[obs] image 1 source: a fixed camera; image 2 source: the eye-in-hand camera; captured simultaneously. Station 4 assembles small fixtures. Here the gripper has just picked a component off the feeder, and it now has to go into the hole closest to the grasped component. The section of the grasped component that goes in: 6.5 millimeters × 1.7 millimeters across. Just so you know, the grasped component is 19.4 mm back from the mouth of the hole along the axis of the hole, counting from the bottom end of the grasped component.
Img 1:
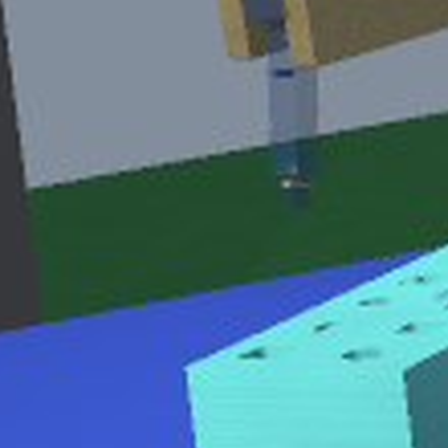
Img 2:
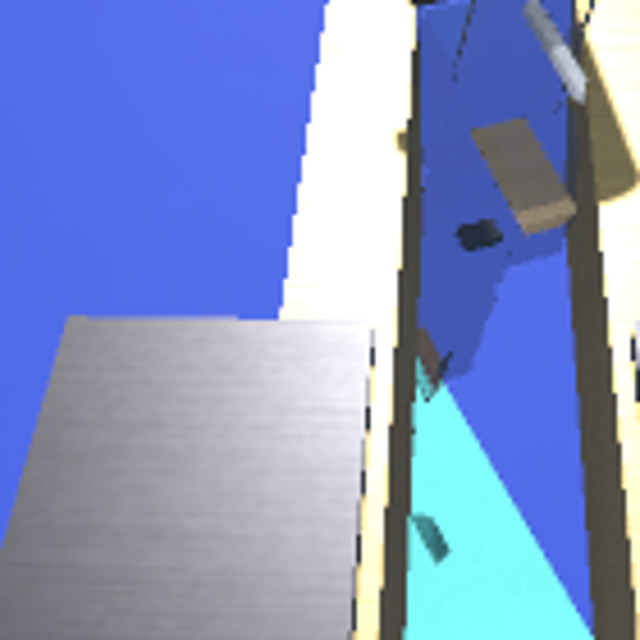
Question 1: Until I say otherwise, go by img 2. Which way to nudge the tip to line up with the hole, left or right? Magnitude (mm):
1.2 mm right
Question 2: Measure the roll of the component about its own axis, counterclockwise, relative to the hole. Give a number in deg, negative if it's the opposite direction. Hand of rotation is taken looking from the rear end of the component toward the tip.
2.7
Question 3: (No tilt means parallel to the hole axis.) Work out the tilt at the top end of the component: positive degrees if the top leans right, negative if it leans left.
+8.7°
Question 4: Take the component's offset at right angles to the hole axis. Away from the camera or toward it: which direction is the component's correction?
Toward the camera.
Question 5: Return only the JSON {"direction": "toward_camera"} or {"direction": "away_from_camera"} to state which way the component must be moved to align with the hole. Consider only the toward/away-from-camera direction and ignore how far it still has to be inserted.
{"direction": "toward_camera"}
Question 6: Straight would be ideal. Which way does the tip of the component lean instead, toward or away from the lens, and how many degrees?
Away from the lens, 13.3°
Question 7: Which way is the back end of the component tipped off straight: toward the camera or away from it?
The back end is tipped toward the camera.
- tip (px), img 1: (296, 209)
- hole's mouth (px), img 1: (324, 326)
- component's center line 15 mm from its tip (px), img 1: (293, 113)
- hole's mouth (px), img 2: (431, 536)
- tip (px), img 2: (420, 375)
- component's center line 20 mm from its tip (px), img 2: (457, 250)
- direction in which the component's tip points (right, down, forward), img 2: [-0.18, 0.63, 0.75]
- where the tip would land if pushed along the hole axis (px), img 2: (419, 511)
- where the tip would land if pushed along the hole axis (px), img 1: (312, 331)
